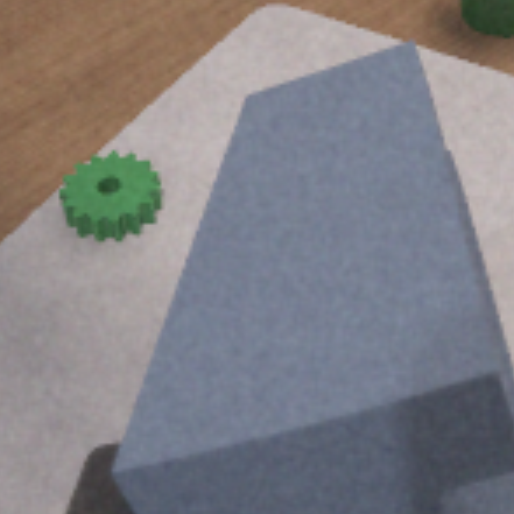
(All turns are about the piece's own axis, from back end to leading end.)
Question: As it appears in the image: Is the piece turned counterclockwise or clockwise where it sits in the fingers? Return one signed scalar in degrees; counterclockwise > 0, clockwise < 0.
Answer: 17

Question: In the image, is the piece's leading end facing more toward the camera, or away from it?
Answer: Away
